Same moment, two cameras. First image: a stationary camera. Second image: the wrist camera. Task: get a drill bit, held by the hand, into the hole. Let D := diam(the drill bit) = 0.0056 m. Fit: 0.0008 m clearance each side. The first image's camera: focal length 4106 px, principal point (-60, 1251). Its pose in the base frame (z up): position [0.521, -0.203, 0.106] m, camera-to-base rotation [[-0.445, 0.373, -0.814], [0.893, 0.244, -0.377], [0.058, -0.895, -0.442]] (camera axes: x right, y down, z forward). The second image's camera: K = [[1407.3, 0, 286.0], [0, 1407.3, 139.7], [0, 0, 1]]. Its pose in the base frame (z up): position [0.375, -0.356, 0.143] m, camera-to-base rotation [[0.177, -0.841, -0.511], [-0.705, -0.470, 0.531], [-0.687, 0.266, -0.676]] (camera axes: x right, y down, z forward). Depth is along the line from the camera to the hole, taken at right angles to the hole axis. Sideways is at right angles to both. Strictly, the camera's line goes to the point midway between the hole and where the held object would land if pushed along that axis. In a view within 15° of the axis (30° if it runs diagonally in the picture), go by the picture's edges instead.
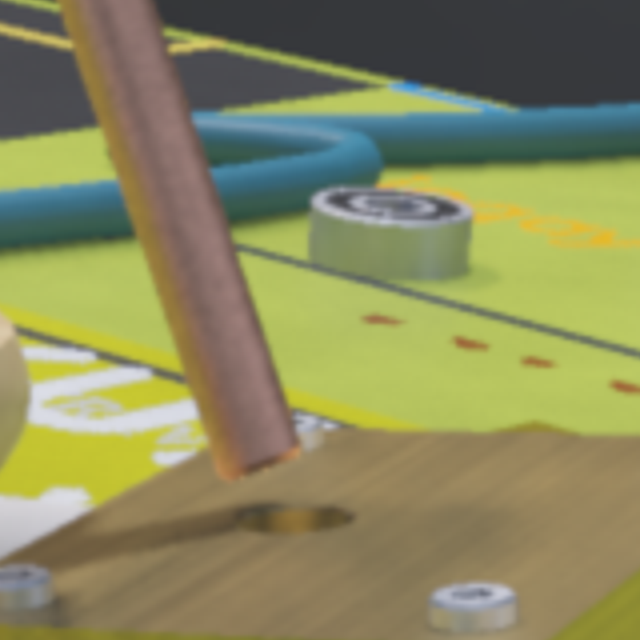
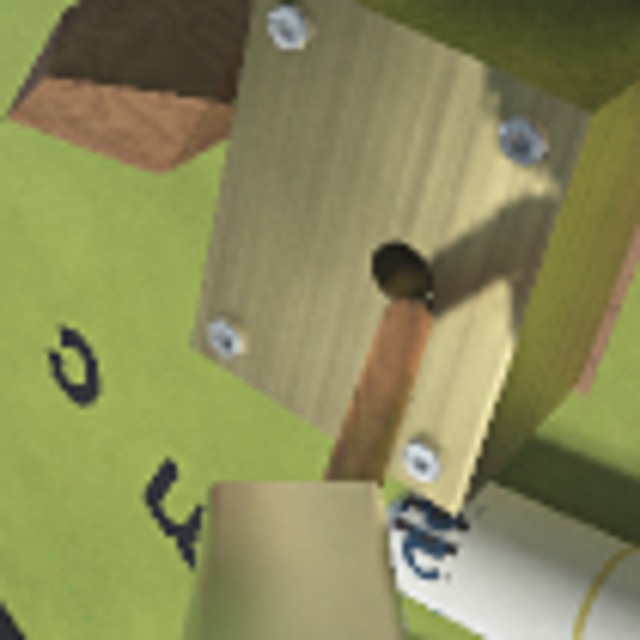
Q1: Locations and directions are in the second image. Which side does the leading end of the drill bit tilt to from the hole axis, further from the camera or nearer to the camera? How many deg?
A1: 5° further
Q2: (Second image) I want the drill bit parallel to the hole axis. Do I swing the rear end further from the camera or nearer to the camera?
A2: Further
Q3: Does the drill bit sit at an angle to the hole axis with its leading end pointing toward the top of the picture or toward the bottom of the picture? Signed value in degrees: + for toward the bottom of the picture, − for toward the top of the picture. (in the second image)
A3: -20
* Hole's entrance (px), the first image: (295, 519)
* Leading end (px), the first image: (263, 469)
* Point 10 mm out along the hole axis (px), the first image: (288, 357)
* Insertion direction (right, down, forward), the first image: [0.07, 0.92, 0.38]
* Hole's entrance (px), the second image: (401, 274)
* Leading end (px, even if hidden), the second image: (408, 317)
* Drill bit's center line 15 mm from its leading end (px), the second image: (376, 412)
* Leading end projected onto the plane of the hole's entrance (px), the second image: (420, 308)
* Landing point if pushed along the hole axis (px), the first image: (265, 507)
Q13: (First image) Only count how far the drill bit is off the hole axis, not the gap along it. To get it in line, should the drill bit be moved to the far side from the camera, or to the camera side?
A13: To the camera side, 3.8 mm.
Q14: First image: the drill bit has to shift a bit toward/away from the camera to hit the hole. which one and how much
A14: toward, 3.8 mm
